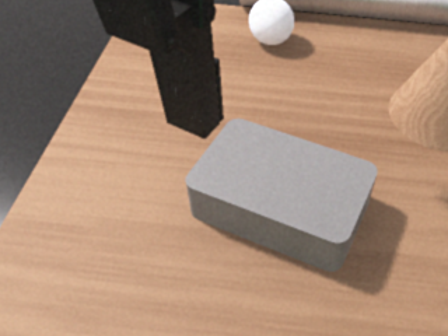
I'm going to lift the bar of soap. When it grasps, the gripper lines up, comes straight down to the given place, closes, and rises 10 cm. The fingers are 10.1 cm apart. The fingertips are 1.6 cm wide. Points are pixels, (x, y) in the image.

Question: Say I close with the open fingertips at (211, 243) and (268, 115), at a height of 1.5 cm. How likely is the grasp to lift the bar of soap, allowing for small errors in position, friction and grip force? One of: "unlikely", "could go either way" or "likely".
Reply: likely
